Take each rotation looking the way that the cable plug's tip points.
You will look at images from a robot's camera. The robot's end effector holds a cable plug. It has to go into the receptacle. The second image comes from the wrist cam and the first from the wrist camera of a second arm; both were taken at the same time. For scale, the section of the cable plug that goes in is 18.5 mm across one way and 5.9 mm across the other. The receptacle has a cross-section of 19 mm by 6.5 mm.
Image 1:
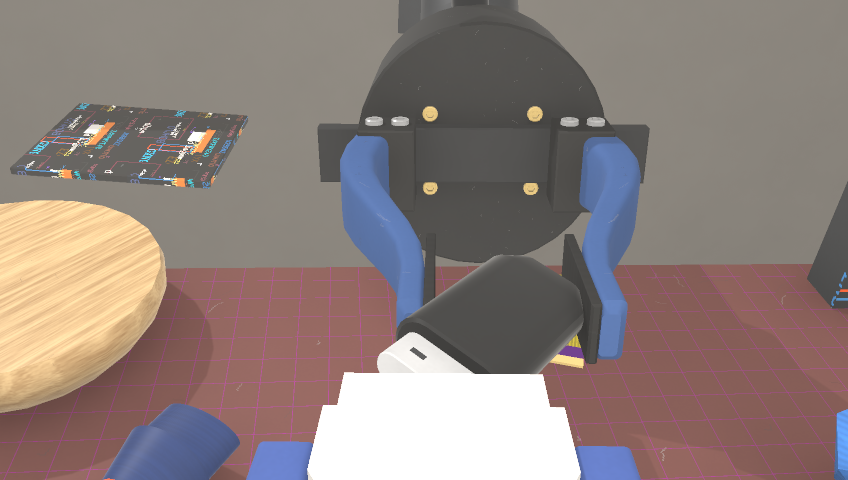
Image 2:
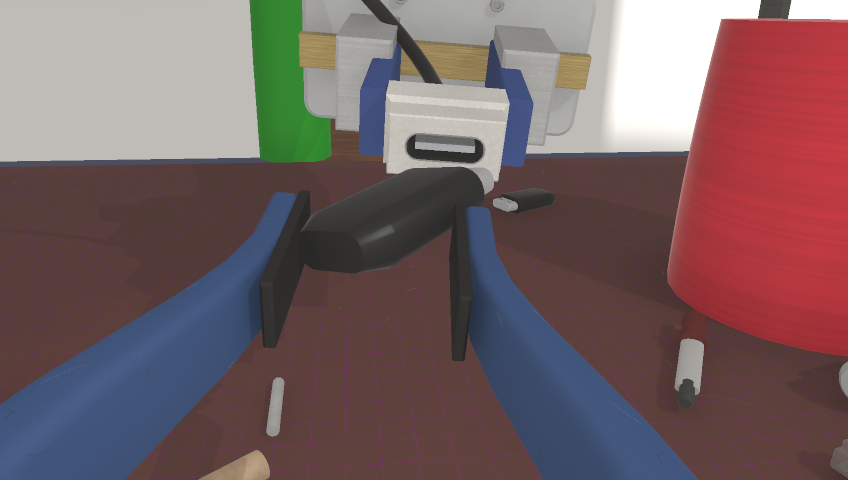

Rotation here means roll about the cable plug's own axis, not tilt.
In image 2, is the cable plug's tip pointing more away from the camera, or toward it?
Away
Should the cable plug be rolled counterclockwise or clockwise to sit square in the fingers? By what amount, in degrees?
Clockwise, 18°
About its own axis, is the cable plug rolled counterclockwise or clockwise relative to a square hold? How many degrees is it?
Counterclockwise, 18°
